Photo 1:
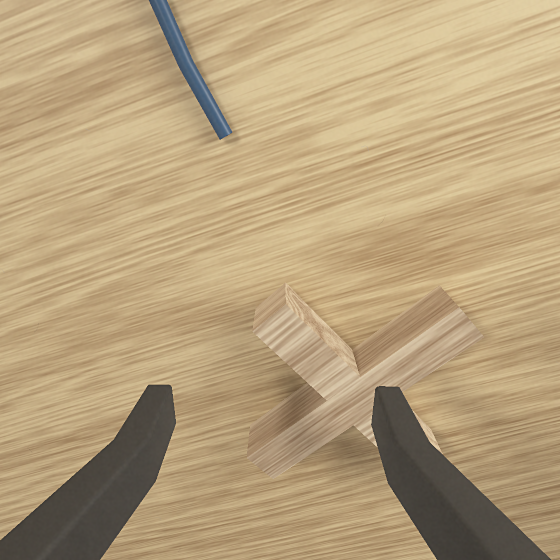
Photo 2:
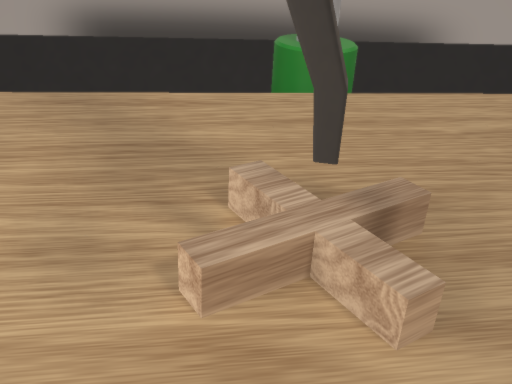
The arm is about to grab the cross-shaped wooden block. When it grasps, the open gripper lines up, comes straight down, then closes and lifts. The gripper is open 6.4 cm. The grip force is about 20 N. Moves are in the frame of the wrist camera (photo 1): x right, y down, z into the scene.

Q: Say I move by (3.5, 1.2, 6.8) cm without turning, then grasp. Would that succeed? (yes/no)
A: yes

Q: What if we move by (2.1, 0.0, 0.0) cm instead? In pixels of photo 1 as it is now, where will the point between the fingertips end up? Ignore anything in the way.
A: (339, 406)

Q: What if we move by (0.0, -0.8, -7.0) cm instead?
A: (265, 500)

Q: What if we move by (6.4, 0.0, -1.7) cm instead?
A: (504, 426)

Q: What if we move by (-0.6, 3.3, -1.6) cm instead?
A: (250, 541)

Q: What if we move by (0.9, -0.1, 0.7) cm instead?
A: (299, 397)

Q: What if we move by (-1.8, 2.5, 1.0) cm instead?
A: (222, 470)

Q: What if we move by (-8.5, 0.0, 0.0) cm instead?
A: (10, 406)
